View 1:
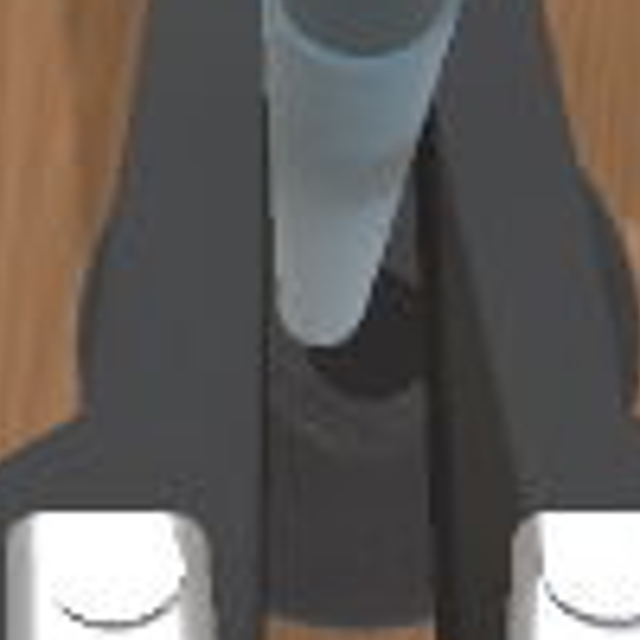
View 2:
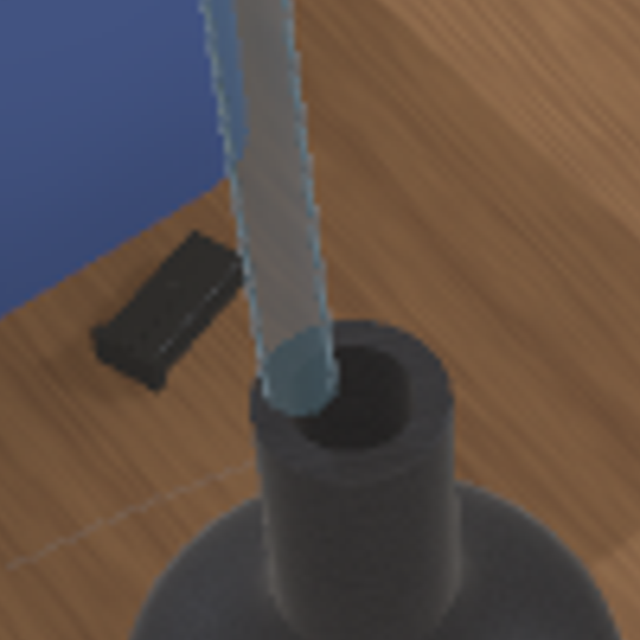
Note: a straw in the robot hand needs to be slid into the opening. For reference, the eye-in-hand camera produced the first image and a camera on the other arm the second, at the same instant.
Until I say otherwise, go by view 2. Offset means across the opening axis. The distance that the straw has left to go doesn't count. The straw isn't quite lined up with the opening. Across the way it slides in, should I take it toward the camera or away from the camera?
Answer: away

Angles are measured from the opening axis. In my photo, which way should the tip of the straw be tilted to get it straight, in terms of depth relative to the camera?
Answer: Away from the camera

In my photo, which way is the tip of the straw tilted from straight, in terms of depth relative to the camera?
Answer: Toward the camera

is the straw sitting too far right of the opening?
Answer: no

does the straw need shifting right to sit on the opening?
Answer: yes
